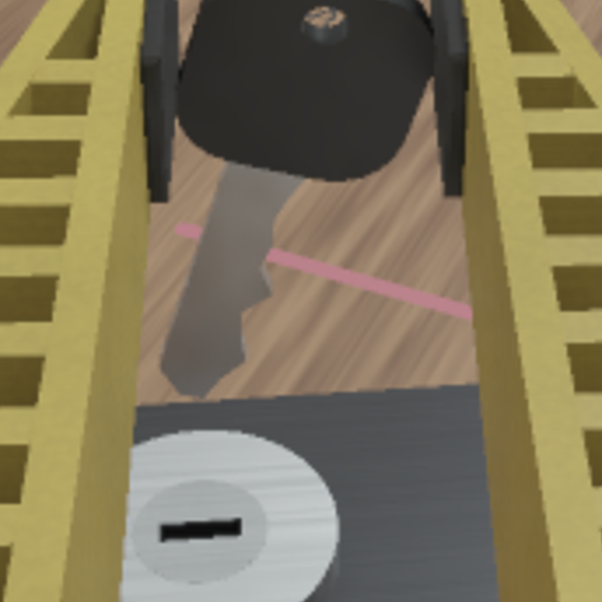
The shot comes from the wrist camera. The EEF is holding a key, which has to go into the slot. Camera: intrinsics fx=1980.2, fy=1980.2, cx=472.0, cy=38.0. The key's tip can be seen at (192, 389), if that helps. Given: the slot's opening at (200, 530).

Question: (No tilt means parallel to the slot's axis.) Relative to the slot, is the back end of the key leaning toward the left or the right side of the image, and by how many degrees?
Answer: Toward the right side, 16 degrees
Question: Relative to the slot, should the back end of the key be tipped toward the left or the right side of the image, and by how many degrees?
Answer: Toward the left side, 16 degrees
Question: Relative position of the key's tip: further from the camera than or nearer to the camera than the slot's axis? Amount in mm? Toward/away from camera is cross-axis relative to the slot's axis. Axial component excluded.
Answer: 0.3 mm nearer
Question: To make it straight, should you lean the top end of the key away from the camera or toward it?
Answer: away
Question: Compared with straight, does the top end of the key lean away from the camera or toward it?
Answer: toward
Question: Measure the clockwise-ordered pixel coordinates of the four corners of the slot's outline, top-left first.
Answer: (158, 524), (241, 518), (242, 536), (158, 542)
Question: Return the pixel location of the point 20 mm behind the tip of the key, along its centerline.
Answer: (244, 241)
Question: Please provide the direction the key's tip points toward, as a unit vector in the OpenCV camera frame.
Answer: [-0.32, 0.78, 0.54]
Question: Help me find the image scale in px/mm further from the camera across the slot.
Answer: 7.4
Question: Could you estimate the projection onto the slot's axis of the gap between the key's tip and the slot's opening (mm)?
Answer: 20.3
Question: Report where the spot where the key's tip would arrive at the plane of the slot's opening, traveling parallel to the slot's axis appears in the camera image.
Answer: (200, 532)
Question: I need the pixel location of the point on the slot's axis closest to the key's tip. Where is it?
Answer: (192, 387)
